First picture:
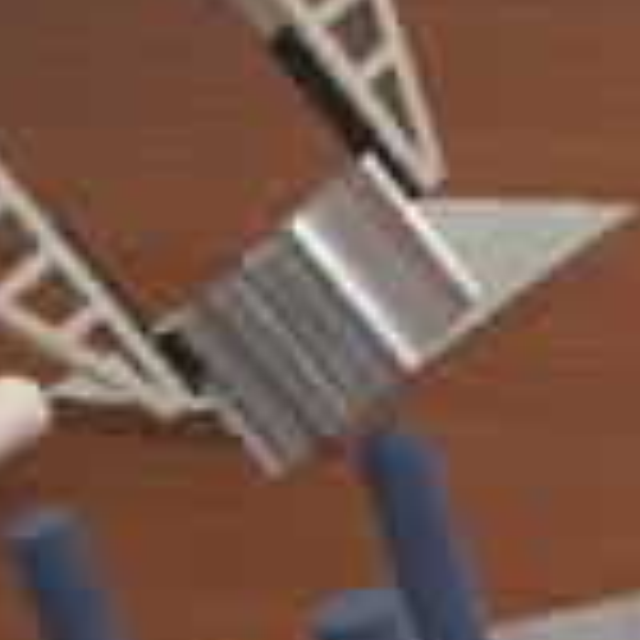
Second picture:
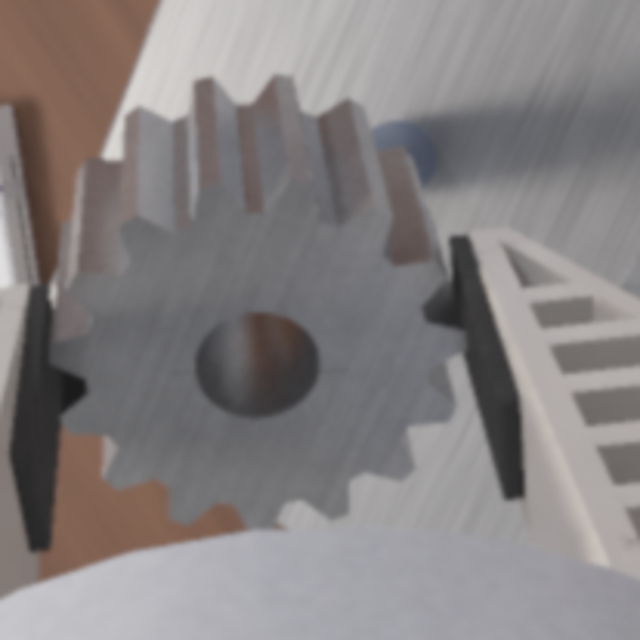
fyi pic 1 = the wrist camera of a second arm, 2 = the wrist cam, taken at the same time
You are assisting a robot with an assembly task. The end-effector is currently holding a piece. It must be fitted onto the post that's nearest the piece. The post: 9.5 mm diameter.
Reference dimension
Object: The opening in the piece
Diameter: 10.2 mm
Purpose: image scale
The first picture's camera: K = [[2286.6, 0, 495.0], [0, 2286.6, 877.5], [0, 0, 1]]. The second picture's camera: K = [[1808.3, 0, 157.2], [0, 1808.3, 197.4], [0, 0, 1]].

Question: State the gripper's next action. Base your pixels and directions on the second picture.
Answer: Swing the piece's back end 20 degrees left and 16 degrees up in the image, pivoting on its leading end. Move the piece 1.4 mm down in the image. Then slide it straight on.
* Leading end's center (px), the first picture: (374, 384)
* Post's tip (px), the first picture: (391, 438)
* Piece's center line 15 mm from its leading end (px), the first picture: (293, 287)
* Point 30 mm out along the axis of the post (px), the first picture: (318, 204)
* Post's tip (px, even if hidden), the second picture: (268, 241)
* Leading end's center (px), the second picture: (246, 242)
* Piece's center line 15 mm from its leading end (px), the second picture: (254, 327)
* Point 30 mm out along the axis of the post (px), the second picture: (156, 313)
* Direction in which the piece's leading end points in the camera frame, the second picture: [0.00, -0.45, 0.89]
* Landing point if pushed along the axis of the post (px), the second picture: (271, 226)
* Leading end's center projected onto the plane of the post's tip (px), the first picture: (392, 442)

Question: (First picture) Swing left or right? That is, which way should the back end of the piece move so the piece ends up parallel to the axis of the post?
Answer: Right
